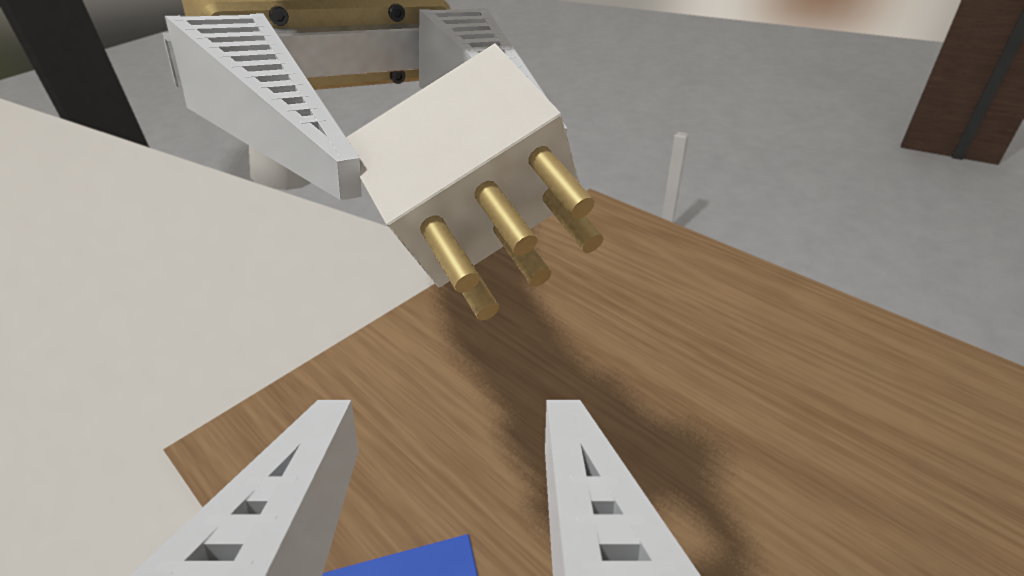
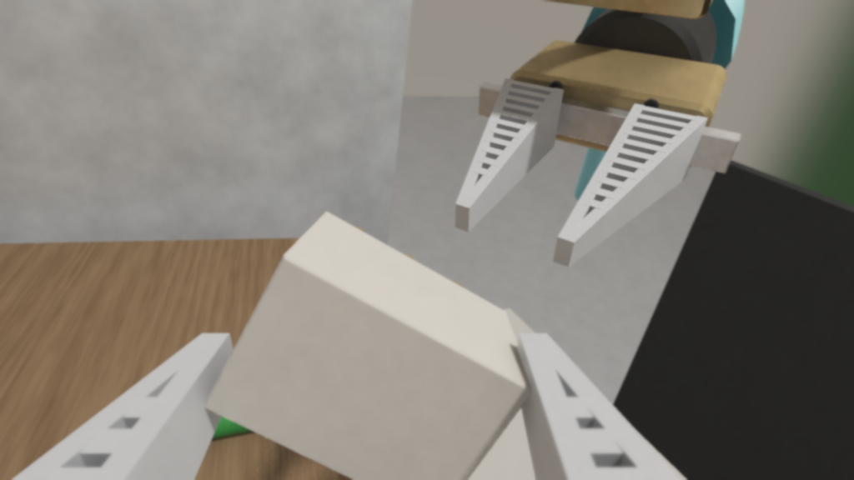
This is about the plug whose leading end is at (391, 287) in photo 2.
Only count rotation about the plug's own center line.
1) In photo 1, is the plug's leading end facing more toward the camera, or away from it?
toward
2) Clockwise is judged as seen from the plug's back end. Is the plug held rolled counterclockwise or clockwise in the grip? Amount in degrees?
30 degrees clockwise
